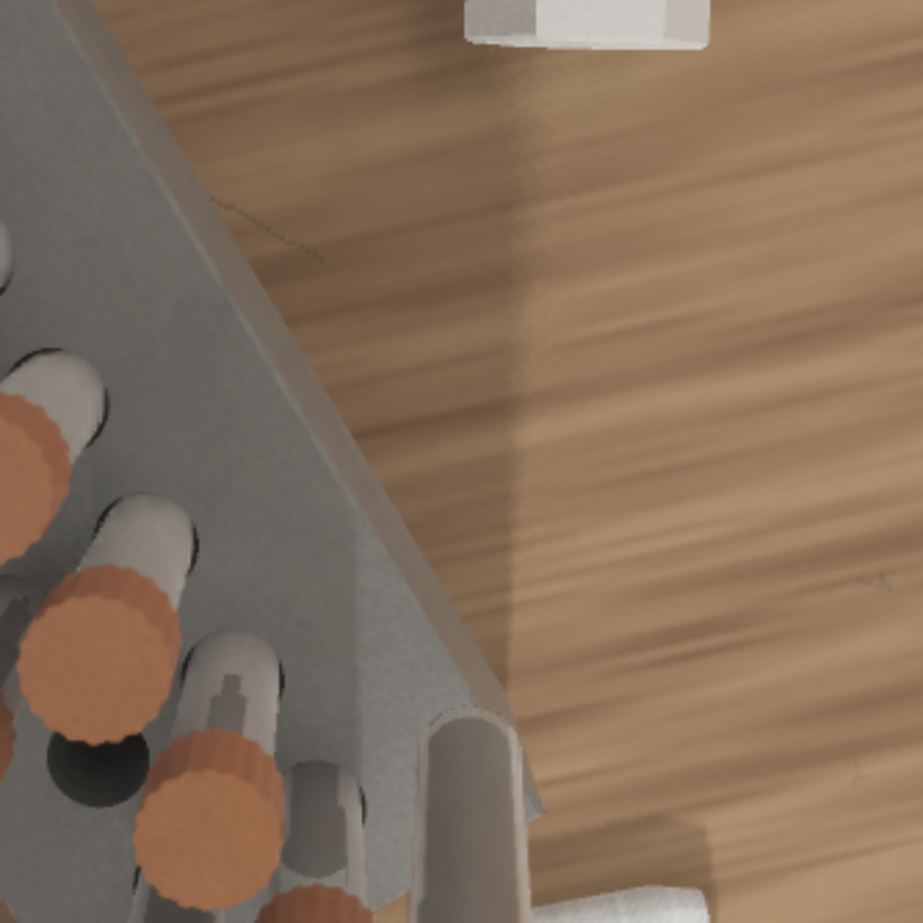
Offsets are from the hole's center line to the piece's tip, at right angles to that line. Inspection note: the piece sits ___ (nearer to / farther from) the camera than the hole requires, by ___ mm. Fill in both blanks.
Nearer to, 10.2 mm
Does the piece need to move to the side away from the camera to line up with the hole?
Yes
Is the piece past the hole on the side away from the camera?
No
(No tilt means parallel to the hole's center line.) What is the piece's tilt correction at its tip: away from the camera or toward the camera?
The tip needs 7° away from the camera.
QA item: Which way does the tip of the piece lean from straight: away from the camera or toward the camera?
The tip leans 7° toward the camera.
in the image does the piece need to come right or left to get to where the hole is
left
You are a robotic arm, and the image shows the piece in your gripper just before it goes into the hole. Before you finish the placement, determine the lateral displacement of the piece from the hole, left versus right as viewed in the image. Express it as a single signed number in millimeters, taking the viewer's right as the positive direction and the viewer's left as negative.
+33.4 mm
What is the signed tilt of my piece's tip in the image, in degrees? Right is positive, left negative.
3°
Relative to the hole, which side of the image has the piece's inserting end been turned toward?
Right
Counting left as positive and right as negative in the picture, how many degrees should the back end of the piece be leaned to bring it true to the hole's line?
-3°
